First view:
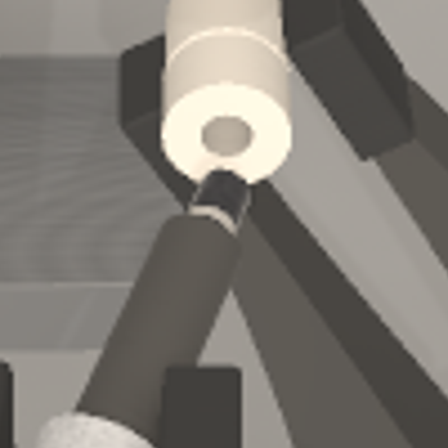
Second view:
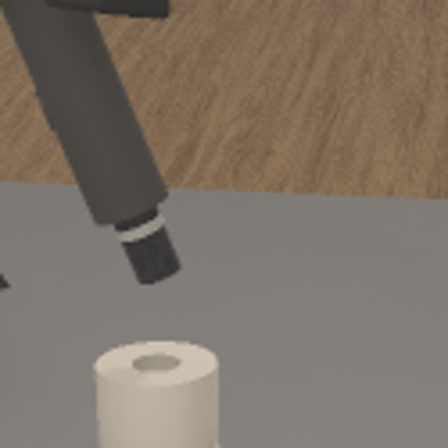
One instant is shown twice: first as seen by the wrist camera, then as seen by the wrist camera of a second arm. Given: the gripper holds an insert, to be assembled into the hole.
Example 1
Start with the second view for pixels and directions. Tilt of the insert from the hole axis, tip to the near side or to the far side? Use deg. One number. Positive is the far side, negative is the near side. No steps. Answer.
-3

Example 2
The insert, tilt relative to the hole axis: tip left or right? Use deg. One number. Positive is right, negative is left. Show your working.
Tip at (160, 274)
30 mm back along its center line: (55, 31)
If it were straight, that would be at (151, 13)
The difference has a component of 96.7 px left
At about 9.28 px/mm, that's 96.7 / 9.28 = 10.4 mm
Its tail end leans asin(10.4 / 30) = 20° that way, so its tip points right
=> 20

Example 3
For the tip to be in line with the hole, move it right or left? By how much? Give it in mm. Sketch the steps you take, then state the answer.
Tip at (160, 274), hole at (156, 363)
Gap along the axis ≈ 10.4 mm
Pushed straight in, it lands at (163, 359)
Its miss has a component of 6.8 px right
Scale that way ≈ 8.69 px/mm
Offset = 6.8 / 8.69 = 0.8 mm
=> left, 0.8 mm
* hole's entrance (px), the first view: (226, 136)
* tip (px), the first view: (227, 186)
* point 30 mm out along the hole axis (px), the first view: (226, 321)
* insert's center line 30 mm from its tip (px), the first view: (127, 406)
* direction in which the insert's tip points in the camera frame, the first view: [0.31, -0.70, 0.65]
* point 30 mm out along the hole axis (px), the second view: (147, 110)
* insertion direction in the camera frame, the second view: [0.01, 0.94, 0.33]
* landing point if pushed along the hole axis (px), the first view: (227, 126)
